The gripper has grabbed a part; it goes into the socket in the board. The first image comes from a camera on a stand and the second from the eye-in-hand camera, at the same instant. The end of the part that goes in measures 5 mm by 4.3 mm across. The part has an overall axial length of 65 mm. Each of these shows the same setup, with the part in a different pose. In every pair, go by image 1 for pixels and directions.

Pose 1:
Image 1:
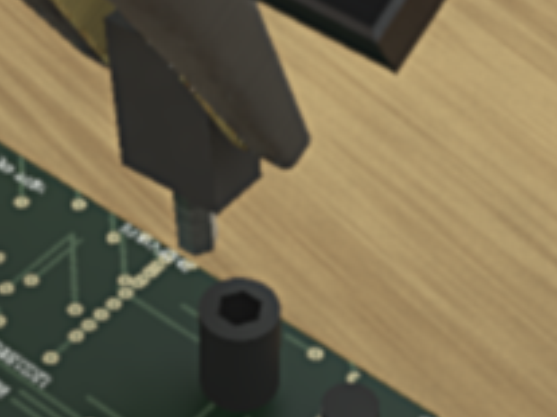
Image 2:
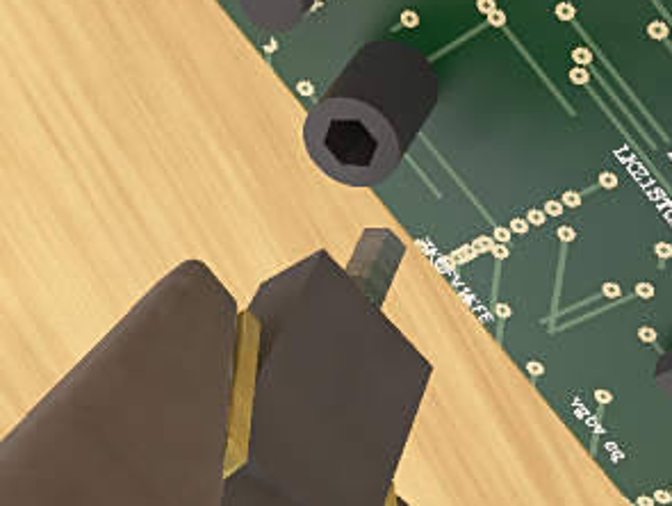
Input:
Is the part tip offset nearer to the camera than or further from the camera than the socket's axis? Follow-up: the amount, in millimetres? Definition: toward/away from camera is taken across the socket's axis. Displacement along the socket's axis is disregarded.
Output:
further, 9.7 mm
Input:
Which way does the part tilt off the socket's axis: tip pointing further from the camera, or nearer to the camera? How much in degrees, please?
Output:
nearer, 3 deg
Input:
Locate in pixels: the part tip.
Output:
[198, 242]
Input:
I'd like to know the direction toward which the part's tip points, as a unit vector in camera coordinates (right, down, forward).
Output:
[0.08, 0.84, 0.53]

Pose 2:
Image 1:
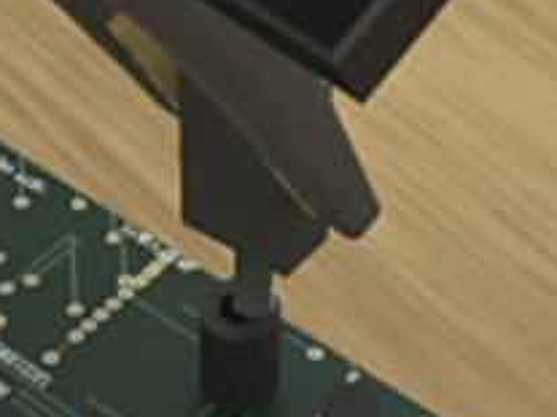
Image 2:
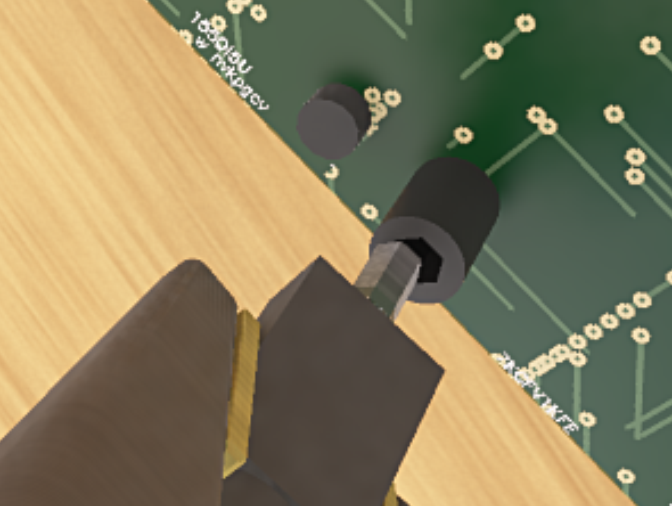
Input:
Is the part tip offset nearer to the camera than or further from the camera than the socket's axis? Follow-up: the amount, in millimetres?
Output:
further, 0.4 mm
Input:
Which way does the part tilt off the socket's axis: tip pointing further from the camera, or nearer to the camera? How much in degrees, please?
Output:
nearer, 3 deg
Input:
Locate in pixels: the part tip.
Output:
[254, 304]
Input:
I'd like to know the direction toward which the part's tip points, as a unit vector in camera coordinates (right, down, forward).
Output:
[0.02, 0.85, 0.53]

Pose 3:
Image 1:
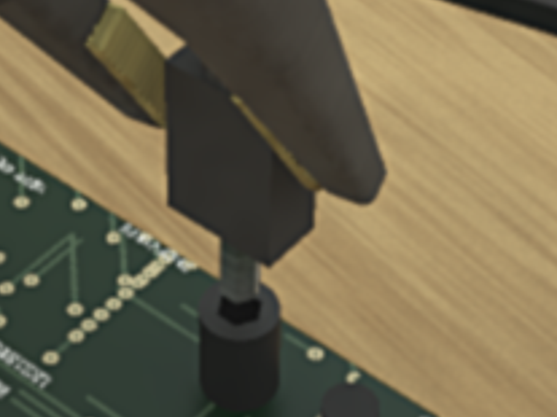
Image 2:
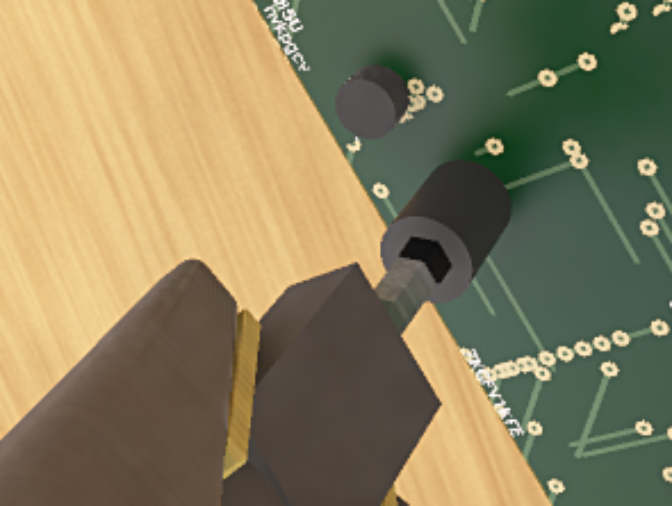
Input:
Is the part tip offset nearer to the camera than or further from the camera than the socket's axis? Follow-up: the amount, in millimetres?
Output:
0.0 mm
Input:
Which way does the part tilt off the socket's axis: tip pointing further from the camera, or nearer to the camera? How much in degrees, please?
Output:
0 deg
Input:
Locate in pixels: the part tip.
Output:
[239, 287]
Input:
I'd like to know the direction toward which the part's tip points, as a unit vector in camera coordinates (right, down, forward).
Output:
[0.01, 0.82, 0.58]
